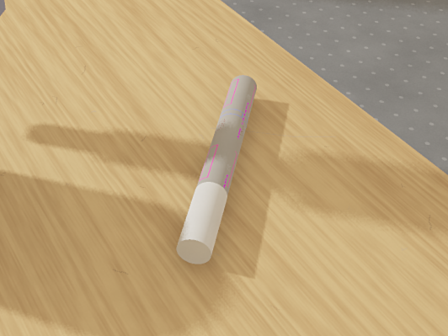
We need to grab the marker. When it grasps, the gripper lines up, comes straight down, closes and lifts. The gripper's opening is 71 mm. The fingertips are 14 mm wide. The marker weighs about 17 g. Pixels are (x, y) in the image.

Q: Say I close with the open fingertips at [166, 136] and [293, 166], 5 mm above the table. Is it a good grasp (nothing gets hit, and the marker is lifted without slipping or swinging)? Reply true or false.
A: true
